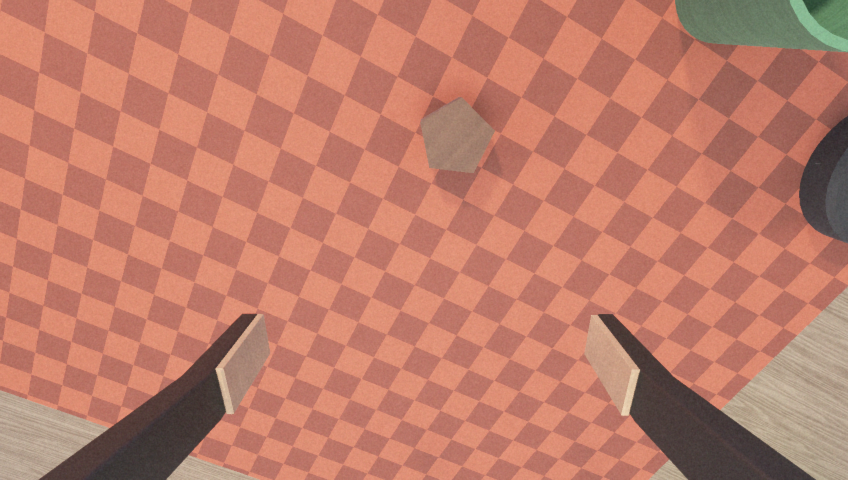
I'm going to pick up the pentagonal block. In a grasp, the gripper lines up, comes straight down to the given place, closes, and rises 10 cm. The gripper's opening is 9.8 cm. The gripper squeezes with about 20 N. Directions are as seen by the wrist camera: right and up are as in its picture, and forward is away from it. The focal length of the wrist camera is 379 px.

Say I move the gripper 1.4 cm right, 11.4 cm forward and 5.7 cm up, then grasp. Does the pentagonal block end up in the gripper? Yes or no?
No

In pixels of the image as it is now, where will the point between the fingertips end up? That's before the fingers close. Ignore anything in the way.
(448, 193)

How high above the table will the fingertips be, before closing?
1.0 cm
